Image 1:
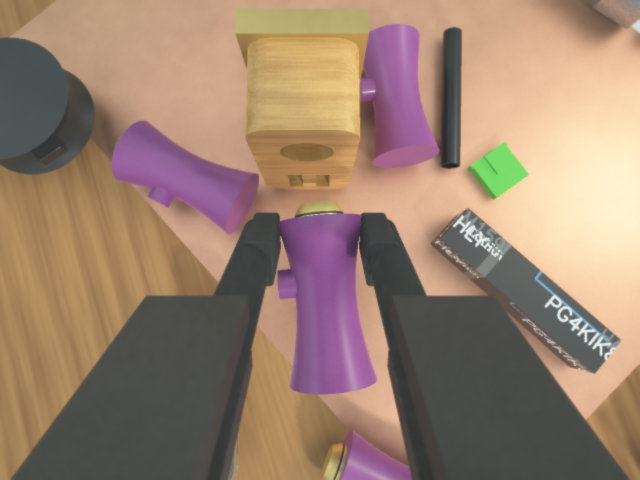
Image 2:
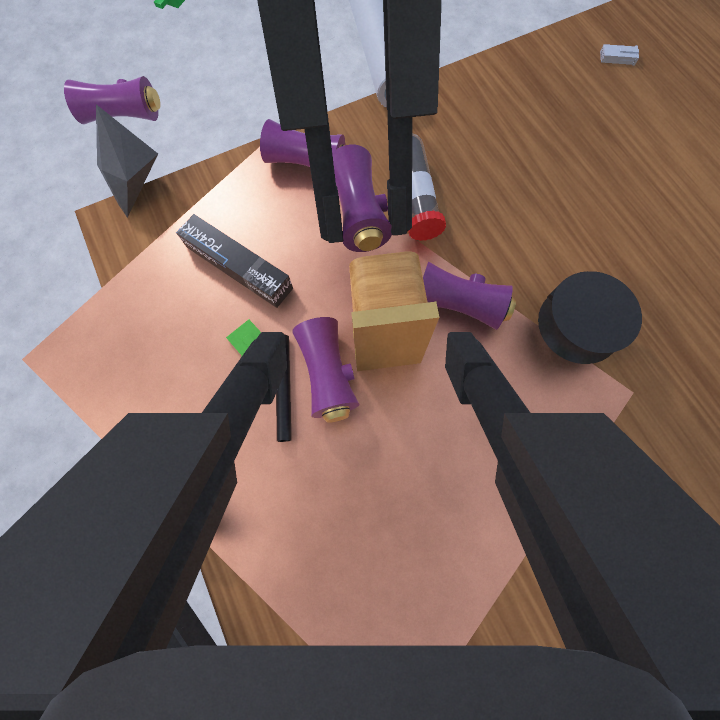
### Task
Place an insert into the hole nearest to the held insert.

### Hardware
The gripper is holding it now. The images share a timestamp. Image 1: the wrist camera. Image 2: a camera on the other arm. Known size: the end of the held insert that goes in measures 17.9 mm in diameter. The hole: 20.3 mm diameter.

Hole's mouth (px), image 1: (306, 152)
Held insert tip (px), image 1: (318, 204)
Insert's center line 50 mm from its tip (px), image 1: (330, 342)
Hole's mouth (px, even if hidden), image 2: (381, 273)
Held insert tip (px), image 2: (369, 243)
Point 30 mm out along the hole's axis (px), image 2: (374, 230)
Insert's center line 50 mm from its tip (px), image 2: (352, 180)
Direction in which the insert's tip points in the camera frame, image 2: [0.22, 0.91, -0.36]
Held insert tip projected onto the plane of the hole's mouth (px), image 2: (374, 273)
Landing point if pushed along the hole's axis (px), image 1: (318, 151)
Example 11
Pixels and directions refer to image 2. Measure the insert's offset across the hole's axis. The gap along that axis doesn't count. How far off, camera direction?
1.8 mm too close to the camera.
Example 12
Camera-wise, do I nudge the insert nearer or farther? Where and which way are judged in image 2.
farther
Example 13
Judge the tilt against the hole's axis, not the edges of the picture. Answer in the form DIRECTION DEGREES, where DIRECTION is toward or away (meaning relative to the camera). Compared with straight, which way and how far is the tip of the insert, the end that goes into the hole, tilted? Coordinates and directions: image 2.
toward 3
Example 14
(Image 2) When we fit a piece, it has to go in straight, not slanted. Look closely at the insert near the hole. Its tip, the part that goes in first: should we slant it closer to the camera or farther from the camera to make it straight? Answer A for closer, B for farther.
B
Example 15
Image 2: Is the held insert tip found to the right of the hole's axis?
No
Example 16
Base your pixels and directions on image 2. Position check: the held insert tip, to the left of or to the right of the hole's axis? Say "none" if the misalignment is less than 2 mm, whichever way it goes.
Left
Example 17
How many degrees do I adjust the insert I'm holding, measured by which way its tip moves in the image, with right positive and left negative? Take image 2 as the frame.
-5°
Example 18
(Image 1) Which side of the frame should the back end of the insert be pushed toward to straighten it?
Left
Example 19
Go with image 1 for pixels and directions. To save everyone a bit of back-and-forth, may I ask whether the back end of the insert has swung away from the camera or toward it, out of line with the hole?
Away
